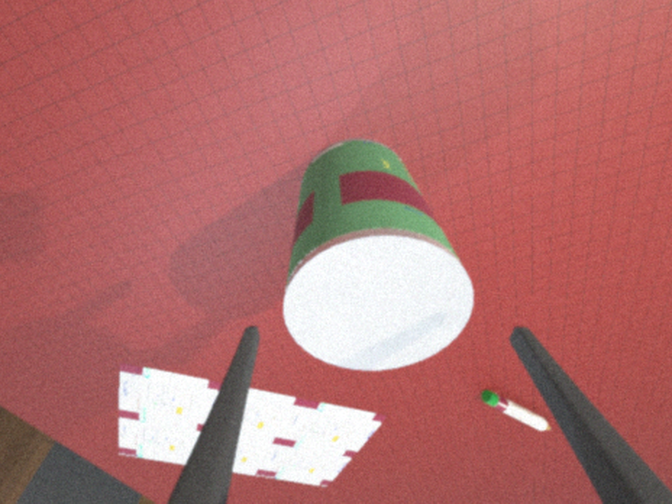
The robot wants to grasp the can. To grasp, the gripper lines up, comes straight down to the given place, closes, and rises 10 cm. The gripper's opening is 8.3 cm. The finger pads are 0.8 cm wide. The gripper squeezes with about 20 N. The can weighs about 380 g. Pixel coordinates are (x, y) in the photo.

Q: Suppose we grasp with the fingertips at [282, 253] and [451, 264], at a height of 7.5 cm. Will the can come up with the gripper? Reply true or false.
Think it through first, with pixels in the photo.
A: Way in: clear.
The fingers overlap it by 3.5 cm from their tips.
Width at the pads: 7.3 cm
Once gripped, the pads press on it head-on.
Weight: about 380 g
Center of mass: [362, 236], 0.4 cm horizontally from the middle of where it's gripped
The pads can hold that.
Answer: true
